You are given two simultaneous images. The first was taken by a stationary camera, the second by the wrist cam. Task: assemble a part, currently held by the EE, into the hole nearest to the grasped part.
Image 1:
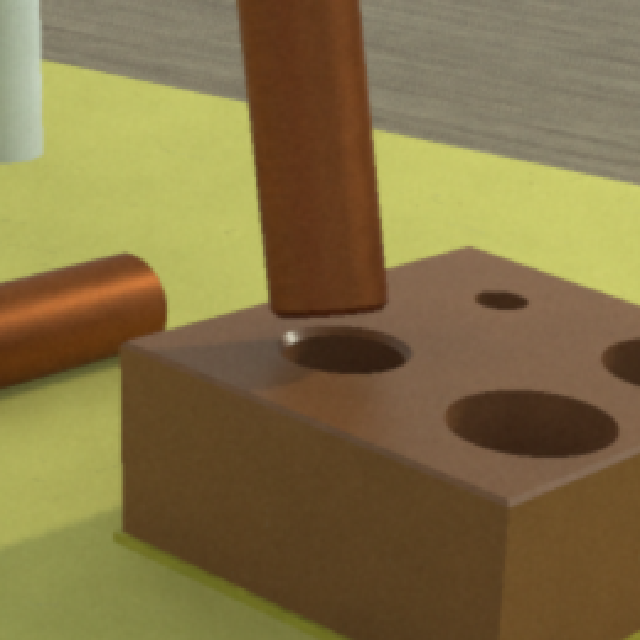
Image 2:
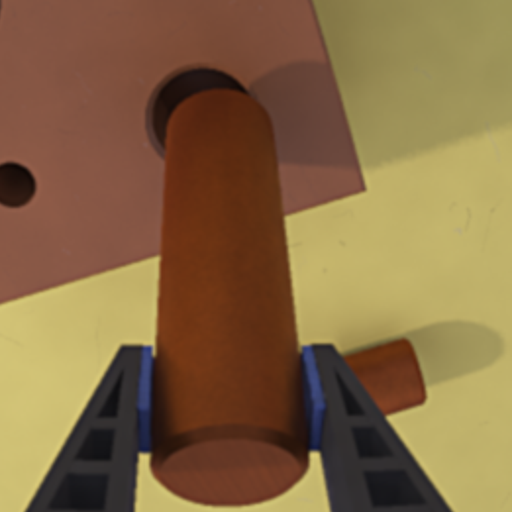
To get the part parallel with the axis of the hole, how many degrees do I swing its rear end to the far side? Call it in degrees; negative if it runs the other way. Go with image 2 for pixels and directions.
-17.7
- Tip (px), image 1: (330, 313)
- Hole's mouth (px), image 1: (344, 349)
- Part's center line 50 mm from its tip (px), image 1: (310, 117)
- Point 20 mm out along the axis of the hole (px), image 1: (347, 277)
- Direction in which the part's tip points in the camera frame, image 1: [0.06, 0.97, 0.25]
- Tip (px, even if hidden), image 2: (220, 130)
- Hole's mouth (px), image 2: (203, 120)
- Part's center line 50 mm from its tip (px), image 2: (223, 249)
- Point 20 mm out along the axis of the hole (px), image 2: (204, 140)
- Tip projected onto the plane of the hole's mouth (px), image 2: (218, 119)
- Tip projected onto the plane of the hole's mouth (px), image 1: (329, 351)

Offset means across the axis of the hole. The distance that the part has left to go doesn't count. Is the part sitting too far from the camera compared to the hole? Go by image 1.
No

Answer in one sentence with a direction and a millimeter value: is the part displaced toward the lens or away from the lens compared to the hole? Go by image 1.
It is displaced 2.3 mm toward the lens.
